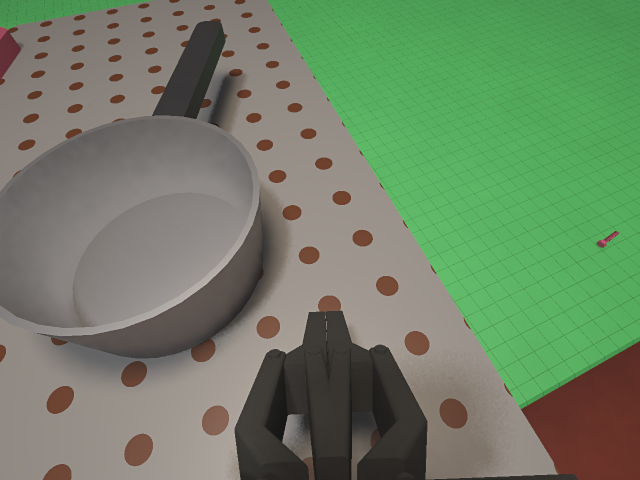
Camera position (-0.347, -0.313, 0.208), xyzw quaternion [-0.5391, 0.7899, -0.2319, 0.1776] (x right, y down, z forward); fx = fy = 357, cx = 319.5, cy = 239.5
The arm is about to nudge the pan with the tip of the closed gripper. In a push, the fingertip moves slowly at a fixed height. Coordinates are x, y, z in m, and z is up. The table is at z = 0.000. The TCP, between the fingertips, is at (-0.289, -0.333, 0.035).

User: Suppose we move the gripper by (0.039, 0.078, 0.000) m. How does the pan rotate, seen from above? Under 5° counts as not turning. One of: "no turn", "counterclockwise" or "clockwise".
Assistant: clockwise

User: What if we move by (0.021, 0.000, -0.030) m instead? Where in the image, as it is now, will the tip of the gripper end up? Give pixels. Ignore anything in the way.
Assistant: (314, 317)

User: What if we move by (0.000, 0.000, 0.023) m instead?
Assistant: (325, 314)

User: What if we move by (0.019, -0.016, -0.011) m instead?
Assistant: (340, 297)

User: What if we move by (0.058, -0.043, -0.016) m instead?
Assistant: (356, 233)

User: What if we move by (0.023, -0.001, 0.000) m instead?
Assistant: (312, 292)

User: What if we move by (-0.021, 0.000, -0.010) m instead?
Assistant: (343, 376)

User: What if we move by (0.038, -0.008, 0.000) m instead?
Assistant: (315, 265)
